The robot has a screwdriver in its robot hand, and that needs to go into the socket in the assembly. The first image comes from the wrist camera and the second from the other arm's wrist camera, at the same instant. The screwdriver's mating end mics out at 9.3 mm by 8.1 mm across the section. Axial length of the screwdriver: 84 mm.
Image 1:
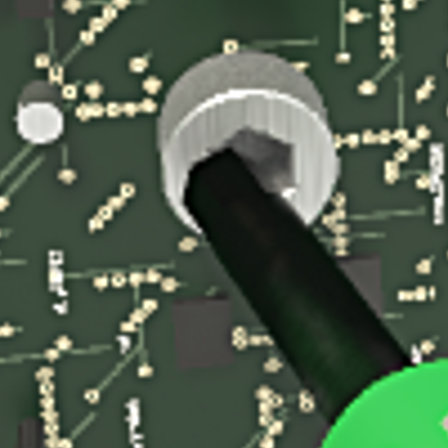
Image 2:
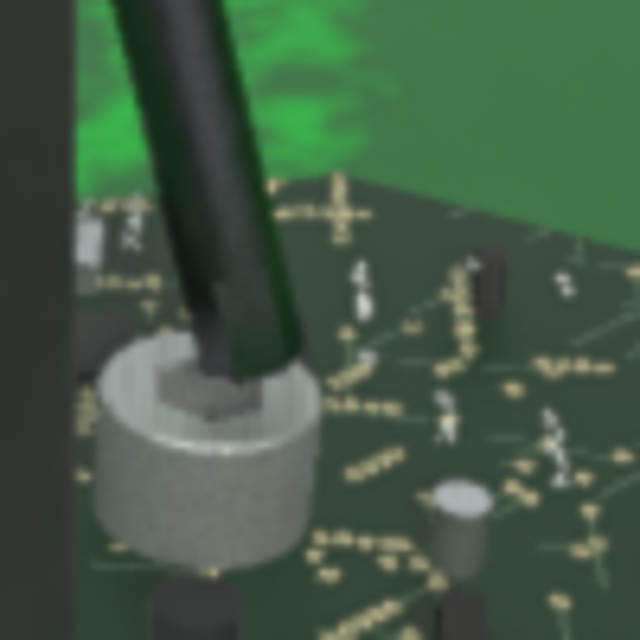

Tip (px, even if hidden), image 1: (219, 181)
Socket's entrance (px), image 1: (251, 171)
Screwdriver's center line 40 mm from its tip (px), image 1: (380, 406)
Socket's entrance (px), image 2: (210, 387)
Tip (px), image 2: (254, 365)
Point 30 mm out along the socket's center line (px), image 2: (236, 75)
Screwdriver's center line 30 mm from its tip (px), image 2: (176, 38)
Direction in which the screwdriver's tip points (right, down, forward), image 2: [0.25, 0.93, 0.27]
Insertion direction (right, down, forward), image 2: [-0.03, 0.90, 0.44]
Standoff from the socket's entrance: 2.9 mm
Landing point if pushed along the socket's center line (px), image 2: (252, 393)
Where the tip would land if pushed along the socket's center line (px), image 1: (217, 170)

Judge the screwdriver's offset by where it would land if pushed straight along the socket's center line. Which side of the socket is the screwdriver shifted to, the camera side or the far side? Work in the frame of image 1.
The camera side, 0.9 mm.

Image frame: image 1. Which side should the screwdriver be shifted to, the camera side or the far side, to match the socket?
The far side, 0.9 mm.

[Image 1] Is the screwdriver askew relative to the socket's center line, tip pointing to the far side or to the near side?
Near side

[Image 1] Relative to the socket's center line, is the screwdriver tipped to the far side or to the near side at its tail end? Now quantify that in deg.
Far side, 10 degrees

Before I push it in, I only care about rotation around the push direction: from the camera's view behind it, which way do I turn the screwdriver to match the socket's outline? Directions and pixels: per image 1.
Counterclockwise

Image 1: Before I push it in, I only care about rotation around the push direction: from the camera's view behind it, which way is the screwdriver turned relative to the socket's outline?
Clockwise

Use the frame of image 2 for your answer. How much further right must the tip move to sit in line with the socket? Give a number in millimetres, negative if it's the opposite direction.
-3.6

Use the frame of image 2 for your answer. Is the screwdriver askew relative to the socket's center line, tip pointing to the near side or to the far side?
Near side

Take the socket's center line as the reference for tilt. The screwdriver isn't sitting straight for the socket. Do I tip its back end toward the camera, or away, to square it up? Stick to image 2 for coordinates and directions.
Toward
